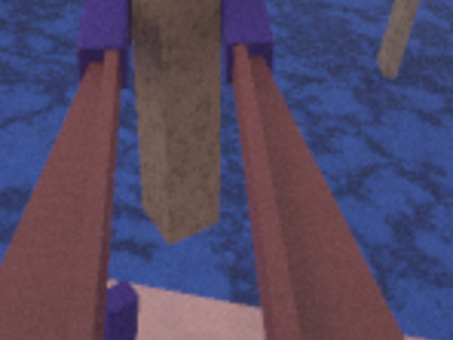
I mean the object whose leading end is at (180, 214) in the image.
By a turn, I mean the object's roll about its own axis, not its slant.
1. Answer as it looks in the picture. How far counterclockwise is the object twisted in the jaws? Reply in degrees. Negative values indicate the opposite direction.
28

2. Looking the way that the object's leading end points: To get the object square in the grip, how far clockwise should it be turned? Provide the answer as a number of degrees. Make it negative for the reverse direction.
28

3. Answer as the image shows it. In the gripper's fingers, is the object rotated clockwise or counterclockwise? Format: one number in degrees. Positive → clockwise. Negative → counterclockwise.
-28

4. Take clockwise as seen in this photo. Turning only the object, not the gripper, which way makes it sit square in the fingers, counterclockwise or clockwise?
Clockwise
